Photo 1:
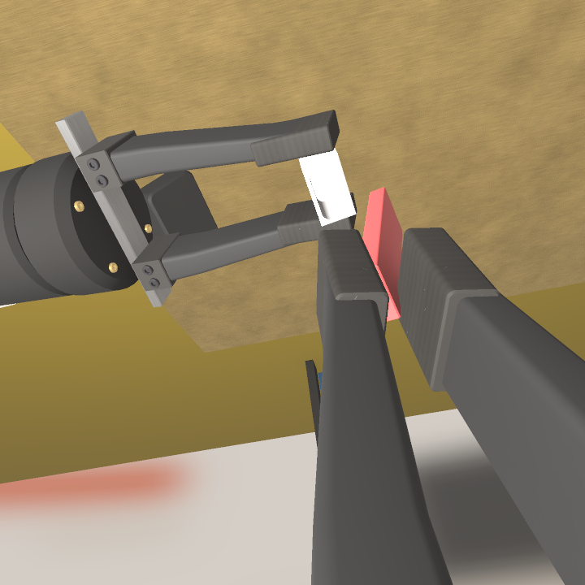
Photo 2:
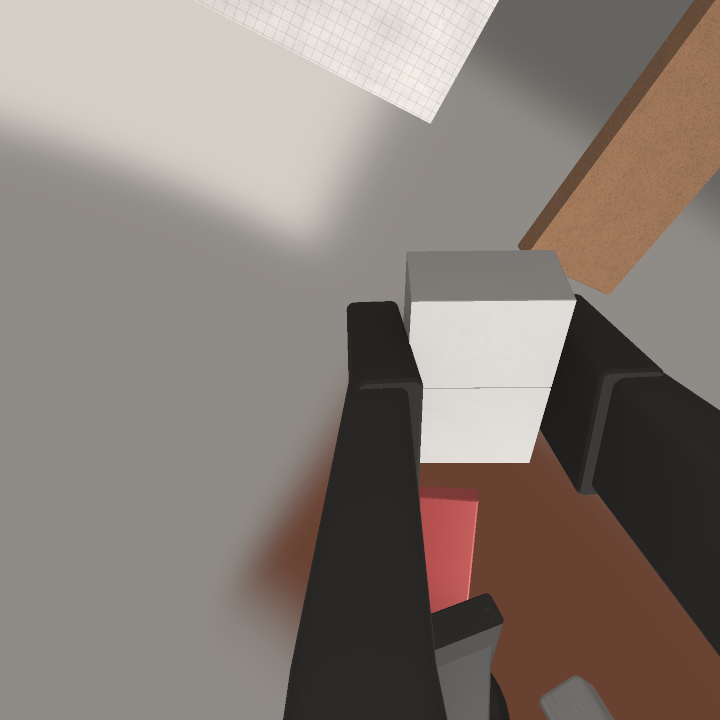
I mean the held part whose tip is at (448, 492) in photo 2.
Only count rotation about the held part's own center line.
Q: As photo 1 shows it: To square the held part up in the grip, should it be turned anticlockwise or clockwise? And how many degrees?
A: clockwise, 27°
